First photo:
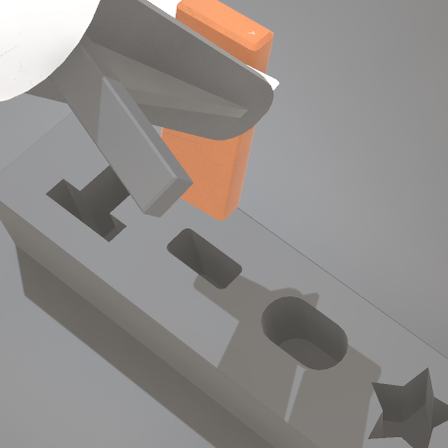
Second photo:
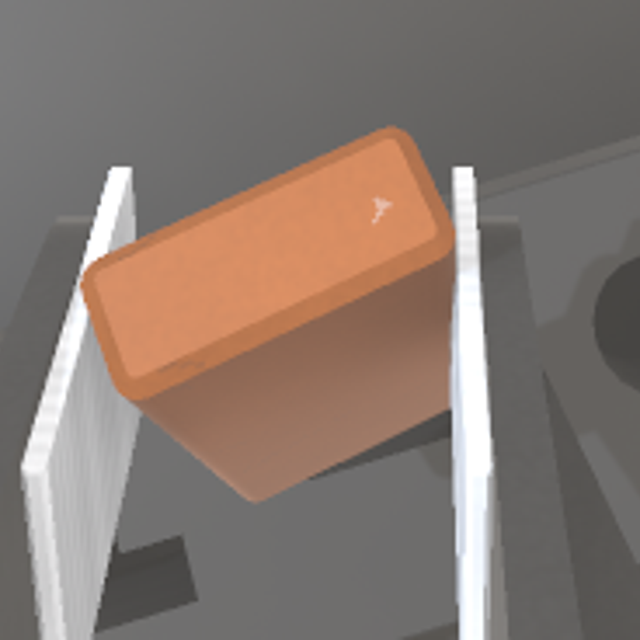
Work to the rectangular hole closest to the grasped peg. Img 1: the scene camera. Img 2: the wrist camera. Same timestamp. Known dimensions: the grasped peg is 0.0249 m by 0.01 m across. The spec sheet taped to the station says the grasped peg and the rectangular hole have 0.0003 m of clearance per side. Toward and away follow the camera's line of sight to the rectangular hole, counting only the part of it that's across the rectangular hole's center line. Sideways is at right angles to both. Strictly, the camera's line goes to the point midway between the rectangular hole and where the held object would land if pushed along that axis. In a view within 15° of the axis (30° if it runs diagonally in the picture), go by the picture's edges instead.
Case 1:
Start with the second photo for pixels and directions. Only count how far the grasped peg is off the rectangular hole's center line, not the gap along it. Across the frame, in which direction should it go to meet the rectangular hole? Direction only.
right
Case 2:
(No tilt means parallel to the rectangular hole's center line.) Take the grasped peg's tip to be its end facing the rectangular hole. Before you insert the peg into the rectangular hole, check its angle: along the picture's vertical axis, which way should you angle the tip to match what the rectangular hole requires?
Up
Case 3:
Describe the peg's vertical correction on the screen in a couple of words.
Move it down
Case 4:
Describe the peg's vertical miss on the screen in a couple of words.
Too far up
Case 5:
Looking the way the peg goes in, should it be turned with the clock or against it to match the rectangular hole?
With it
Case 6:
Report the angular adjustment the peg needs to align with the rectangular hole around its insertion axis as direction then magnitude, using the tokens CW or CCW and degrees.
CW 8.6
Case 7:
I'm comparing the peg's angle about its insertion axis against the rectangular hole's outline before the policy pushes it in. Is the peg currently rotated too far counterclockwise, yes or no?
Yes.
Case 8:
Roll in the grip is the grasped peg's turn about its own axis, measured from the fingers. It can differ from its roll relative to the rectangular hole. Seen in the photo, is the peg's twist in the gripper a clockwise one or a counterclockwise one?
It's a counterclockwise twist.
